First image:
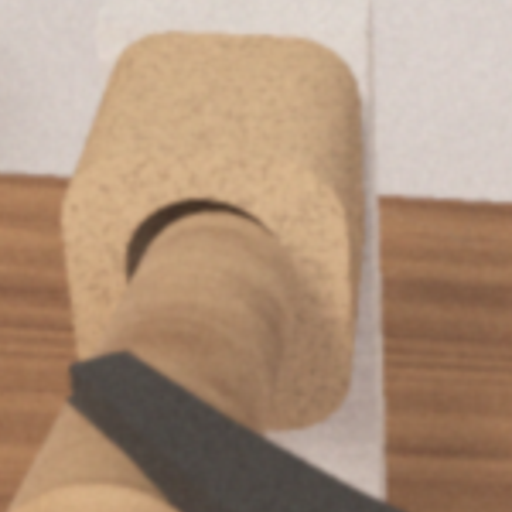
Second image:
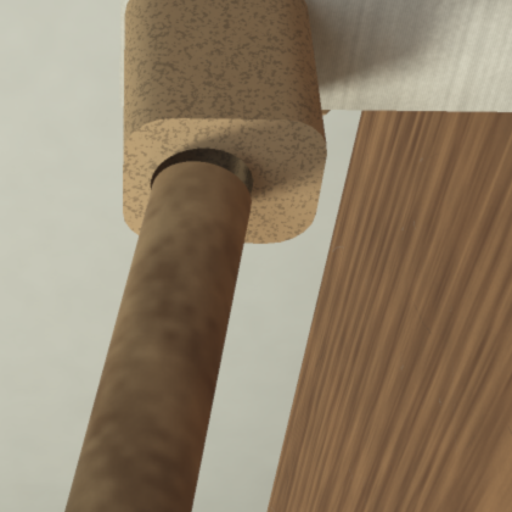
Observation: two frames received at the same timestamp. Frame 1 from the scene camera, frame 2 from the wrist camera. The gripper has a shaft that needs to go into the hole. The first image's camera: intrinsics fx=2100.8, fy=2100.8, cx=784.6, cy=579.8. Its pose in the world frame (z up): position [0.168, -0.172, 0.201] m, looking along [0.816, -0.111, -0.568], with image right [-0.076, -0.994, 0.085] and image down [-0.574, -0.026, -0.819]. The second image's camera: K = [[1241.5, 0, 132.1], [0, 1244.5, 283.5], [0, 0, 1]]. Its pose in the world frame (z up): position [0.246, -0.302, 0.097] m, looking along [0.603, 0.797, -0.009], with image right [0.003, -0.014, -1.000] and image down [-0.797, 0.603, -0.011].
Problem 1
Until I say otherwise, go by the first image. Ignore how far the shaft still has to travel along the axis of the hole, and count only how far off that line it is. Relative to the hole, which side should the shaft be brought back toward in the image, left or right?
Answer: Left

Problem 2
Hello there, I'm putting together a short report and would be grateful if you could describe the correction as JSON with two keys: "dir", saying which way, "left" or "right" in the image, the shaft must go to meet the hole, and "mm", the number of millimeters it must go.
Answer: {"dir": "left", "mm": 2}

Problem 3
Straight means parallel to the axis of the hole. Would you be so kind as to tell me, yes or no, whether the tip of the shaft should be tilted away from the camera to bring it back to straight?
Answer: No

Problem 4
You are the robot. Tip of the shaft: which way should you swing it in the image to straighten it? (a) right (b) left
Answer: b

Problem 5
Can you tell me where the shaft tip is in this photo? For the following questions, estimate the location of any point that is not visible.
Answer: [221, 284]

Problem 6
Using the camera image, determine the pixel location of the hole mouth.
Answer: [207, 271]

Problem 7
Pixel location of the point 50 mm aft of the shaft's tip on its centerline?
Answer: [166, 426]

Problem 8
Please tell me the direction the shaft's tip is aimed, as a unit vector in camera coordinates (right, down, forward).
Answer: [-0.14, -0.40, 0.91]

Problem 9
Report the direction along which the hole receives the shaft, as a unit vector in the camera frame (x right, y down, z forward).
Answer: [-0.12, -0.57, 0.81]

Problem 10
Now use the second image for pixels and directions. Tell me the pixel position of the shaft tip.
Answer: [203, 190]

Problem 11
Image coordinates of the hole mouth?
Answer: [201, 185]

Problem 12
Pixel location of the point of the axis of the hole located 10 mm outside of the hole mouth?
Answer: [203, 225]

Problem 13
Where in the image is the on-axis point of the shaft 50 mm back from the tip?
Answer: [151, 415]

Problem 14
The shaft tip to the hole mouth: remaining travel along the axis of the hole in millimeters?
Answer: 3 mm

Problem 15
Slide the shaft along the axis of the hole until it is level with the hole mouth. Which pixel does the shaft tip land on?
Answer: [202, 177]

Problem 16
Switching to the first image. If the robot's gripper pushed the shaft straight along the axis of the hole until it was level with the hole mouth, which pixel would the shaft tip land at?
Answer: [224, 272]

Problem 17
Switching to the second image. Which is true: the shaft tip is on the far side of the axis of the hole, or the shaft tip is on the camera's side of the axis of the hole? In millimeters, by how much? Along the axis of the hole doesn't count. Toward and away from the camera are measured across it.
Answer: camera's side, 2 mm

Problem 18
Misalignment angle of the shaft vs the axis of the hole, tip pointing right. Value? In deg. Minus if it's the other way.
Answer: +11

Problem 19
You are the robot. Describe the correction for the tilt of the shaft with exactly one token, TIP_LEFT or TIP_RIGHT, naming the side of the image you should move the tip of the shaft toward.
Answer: TIP_LEFT
